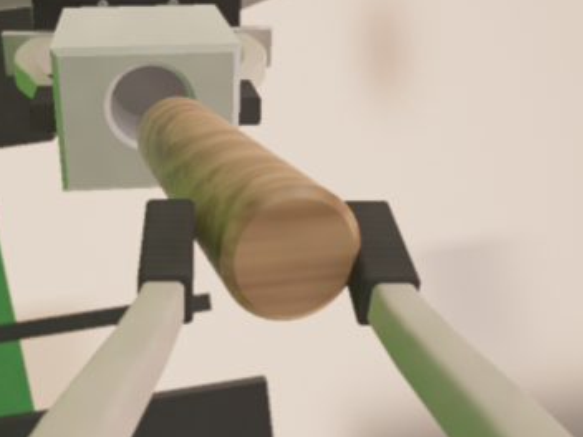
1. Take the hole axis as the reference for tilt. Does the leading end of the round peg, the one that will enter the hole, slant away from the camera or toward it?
away
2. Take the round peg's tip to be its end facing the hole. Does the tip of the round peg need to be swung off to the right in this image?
Yes.
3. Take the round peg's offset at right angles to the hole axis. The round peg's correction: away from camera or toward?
Toward the camera.
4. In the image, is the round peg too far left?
No
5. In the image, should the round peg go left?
Yes
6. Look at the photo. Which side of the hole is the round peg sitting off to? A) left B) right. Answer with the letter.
B
